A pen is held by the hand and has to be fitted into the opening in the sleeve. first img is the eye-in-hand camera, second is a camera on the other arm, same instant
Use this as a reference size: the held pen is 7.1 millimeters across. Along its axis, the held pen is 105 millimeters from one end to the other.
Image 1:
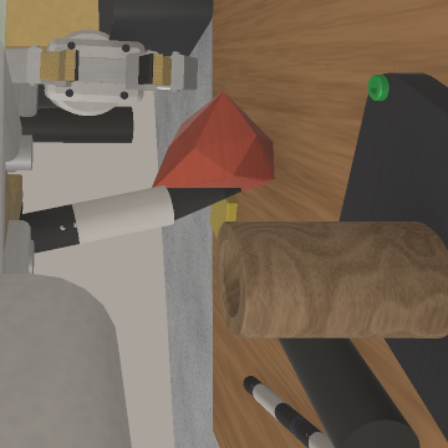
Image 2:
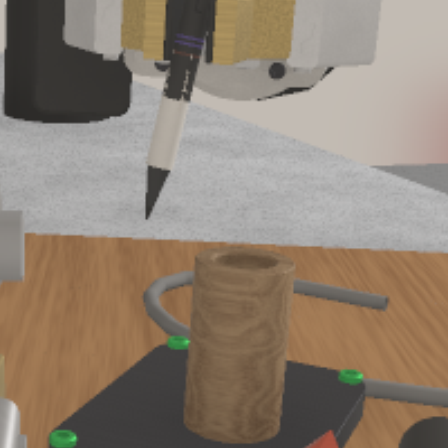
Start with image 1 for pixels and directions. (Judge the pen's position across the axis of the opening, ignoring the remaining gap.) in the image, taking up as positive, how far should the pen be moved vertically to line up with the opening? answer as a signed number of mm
-17 mm
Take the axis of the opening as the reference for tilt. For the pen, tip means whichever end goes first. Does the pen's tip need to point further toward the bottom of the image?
Yes
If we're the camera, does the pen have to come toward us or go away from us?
away from us
